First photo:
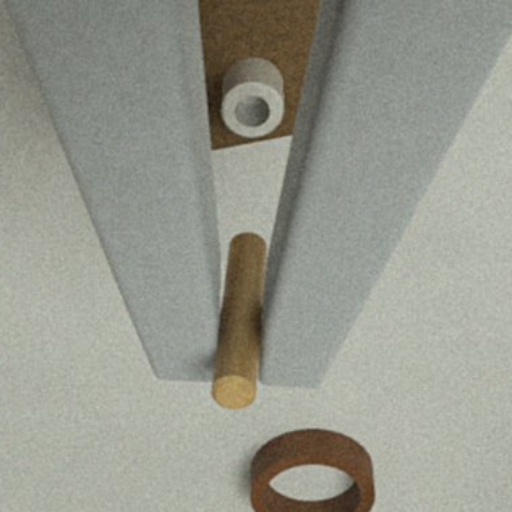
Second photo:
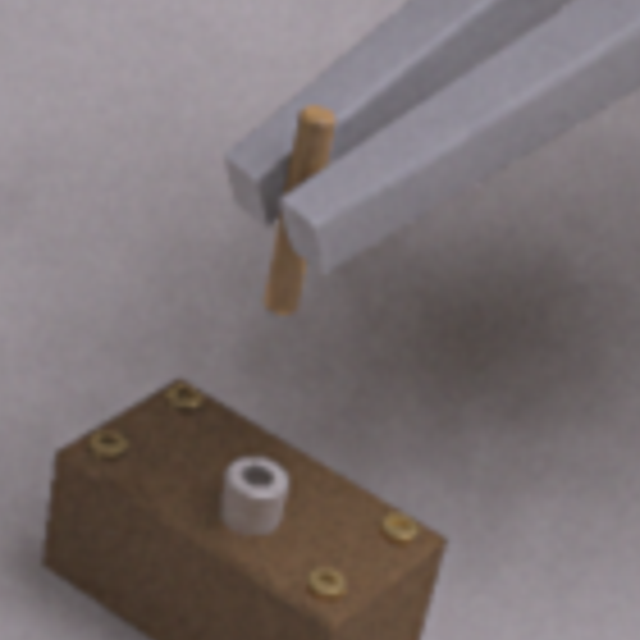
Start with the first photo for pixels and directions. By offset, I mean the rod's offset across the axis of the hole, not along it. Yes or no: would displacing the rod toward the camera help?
Yes
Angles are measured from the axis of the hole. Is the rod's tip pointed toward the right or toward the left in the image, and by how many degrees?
Toward the right, 3°
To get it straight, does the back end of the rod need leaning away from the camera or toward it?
Away from the camera
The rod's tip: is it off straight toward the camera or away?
Away, by 3°.
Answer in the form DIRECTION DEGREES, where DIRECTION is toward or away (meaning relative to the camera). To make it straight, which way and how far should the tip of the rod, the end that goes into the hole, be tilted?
toward 3
